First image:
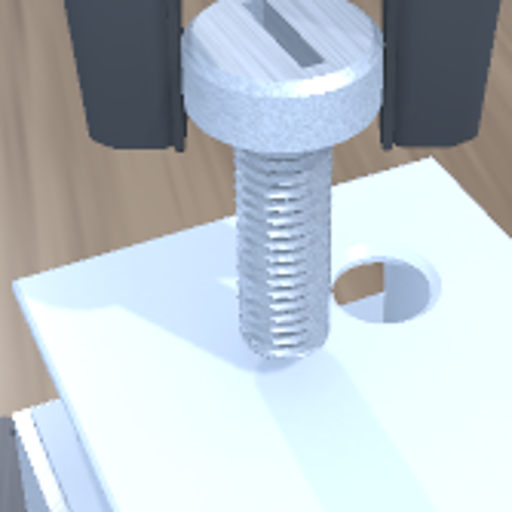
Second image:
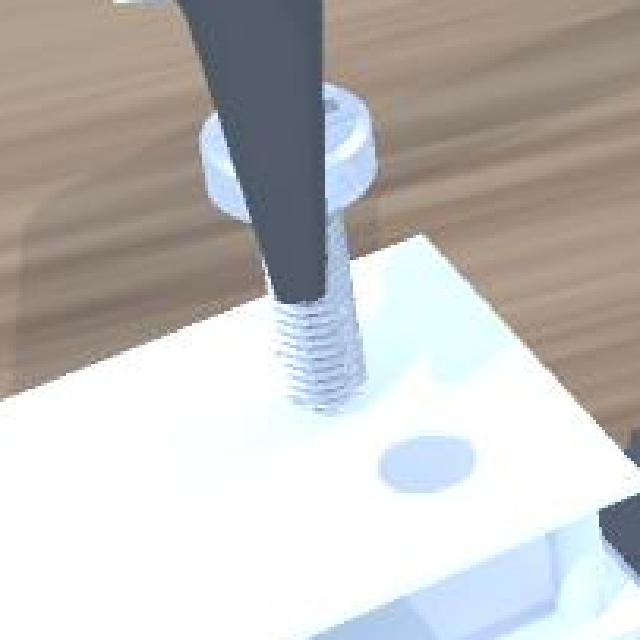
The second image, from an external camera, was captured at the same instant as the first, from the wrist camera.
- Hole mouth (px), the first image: (381, 282)
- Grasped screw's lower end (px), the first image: (284, 329)
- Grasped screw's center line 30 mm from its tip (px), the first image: (282, 33)
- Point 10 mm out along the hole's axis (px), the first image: (384, 197)
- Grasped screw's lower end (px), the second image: (326, 383)
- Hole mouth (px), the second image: (426, 454)
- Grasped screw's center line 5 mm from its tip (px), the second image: (319, 342)
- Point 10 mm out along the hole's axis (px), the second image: (414, 370)
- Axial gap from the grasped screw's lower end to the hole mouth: 2.5 mm
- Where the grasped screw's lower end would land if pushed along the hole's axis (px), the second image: (329, 404)
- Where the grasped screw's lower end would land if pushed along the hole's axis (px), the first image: (284, 351)
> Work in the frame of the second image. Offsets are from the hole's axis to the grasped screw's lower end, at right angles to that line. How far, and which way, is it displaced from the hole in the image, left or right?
8.1 mm left
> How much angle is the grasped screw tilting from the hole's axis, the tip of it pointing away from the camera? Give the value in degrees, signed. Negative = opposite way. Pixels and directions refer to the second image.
0
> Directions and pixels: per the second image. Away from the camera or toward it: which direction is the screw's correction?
Toward the camera.
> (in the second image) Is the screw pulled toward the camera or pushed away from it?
pushed
